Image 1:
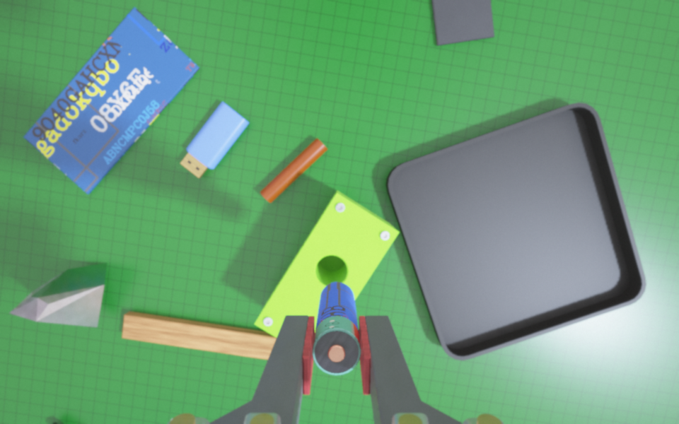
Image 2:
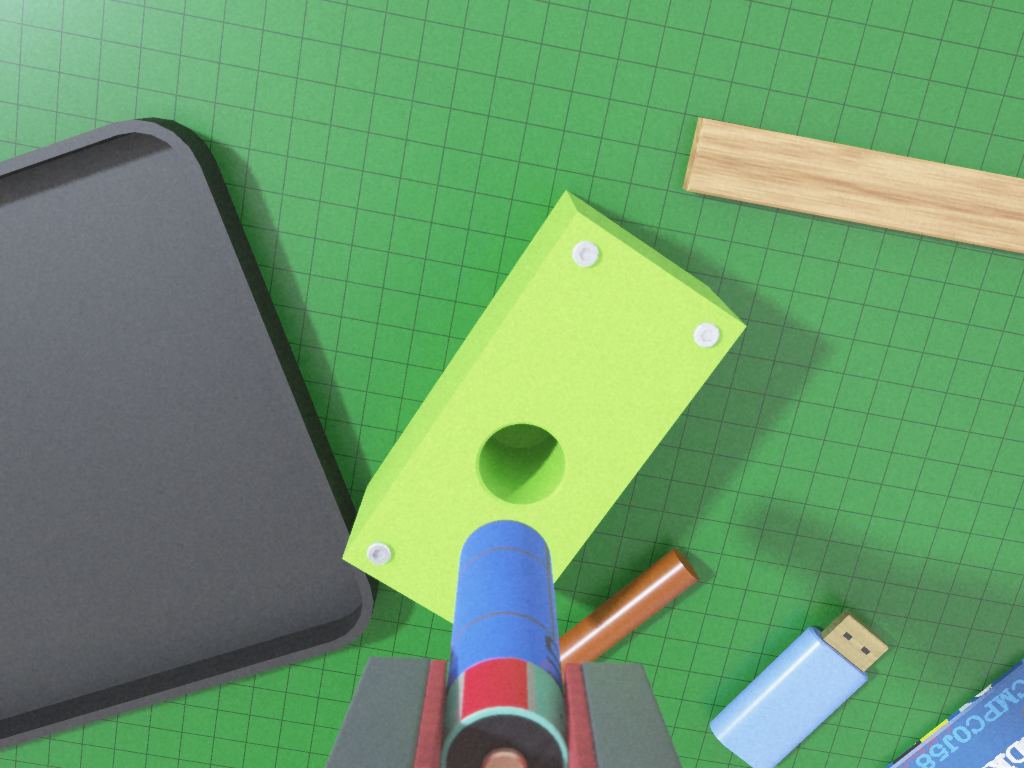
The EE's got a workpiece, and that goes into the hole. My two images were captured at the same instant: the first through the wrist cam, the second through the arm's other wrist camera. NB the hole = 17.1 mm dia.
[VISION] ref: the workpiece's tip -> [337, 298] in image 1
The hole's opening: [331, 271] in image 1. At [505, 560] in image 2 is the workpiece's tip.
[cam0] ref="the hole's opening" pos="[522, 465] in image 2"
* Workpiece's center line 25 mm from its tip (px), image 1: [336, 320]
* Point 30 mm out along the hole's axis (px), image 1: [330, 287]
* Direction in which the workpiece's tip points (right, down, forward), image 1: [0.00, -0.09, 1.00]
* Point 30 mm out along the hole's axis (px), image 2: [524, 529]
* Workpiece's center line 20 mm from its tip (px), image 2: [505, 625]
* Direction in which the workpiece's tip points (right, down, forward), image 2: [0.00, -0.28, 0.96]
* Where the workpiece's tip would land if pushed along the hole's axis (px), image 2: [505, 461]
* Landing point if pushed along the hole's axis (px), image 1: [337, 272]

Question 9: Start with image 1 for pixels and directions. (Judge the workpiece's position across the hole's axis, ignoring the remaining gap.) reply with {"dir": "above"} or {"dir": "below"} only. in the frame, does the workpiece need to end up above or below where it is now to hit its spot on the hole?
{"dir": "above"}

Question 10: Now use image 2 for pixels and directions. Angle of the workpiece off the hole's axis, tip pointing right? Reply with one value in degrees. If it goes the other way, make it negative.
0
